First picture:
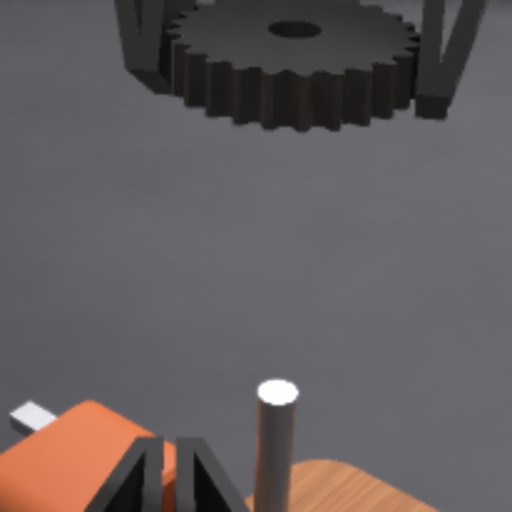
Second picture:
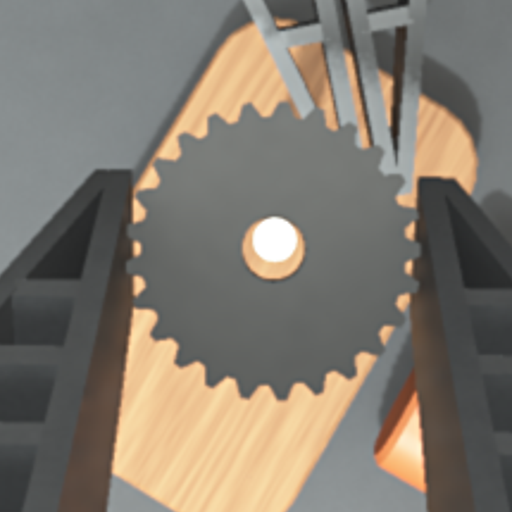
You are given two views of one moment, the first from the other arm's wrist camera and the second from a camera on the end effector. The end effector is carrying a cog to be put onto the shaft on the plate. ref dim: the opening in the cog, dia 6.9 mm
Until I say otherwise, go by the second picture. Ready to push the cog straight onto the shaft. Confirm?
Yes. It's lined up and straight, so guide it straight on.
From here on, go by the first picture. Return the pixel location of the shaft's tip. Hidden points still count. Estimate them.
(277,392)
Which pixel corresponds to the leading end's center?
(293,81)
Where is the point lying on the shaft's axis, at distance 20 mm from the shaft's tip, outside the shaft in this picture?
(283,279)
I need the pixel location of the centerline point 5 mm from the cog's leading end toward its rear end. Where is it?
(294,45)
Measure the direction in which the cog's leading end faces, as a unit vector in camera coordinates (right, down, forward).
[0.01, 0.83, 0.55]
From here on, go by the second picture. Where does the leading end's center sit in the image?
(273,248)
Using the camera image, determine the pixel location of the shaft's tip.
(274,239)
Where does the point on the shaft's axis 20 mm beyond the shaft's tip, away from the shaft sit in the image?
(274,242)
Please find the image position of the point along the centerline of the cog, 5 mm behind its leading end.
(273,249)
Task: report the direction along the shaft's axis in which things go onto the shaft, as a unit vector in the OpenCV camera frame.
[-0.01, 0.13, 0.99]
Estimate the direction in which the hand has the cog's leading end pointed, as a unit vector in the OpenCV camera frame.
[-0.01, 0.13, 0.99]
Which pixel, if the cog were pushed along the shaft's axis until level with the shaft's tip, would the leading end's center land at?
(273,240)
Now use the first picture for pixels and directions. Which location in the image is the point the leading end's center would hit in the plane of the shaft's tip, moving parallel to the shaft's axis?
(278,391)
